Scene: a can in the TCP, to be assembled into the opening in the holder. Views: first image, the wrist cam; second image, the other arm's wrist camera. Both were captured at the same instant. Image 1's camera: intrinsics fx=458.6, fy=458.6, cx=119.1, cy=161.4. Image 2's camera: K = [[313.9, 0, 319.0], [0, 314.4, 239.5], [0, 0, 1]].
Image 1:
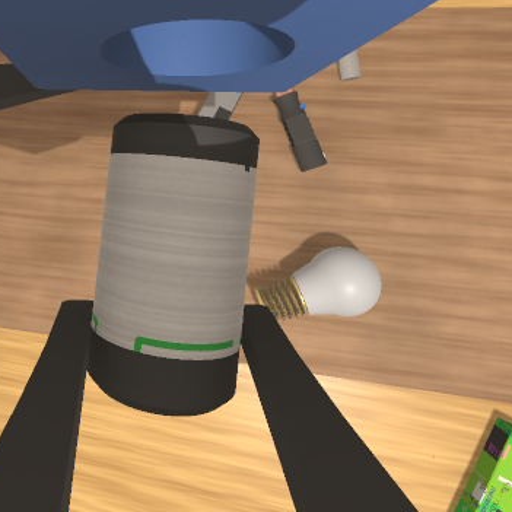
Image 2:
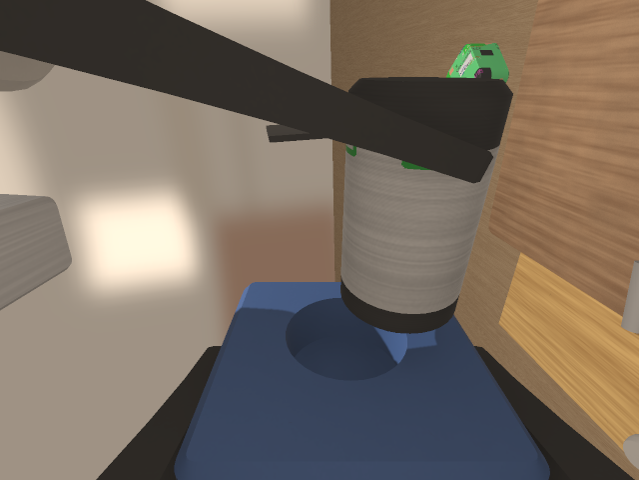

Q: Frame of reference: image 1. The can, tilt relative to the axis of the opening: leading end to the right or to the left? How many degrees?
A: 5° right

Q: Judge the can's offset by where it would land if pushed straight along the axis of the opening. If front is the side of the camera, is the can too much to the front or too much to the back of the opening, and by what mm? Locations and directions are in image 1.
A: Too much to the back, 13 mm.

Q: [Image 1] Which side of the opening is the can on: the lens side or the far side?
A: the far side
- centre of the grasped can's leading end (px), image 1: [185, 124]
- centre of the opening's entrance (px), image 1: [193, 53]
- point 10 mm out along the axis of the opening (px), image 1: [193, 110]
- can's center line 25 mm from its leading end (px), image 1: [173, 249]
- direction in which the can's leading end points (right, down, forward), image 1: [0.11, -0.99, 0.05]
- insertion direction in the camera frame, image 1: [0.02, -1.00, 0.05]
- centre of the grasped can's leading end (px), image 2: [395, 298]
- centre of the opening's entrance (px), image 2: [345, 331]
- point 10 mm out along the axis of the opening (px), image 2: [346, 301]
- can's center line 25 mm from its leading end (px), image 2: [408, 210]
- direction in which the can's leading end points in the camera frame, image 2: [0.00, 0.88, 0.48]
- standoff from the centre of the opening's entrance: 11 mm
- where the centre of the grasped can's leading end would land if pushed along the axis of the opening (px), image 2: [391, 331]
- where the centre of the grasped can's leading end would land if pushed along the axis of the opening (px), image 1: [186, 71]

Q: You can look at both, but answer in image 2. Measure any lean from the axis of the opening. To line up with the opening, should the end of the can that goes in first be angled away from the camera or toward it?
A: toward

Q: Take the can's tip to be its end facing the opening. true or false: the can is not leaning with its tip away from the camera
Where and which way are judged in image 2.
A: false
